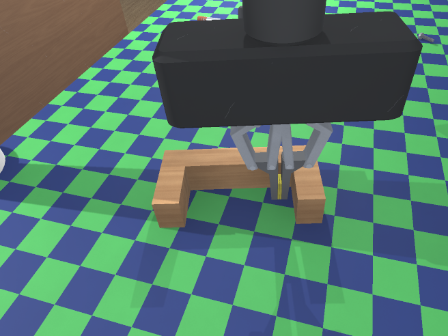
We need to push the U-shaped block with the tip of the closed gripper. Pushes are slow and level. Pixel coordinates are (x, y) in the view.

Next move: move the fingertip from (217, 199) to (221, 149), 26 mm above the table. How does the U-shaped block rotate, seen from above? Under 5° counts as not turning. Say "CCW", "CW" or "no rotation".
CW
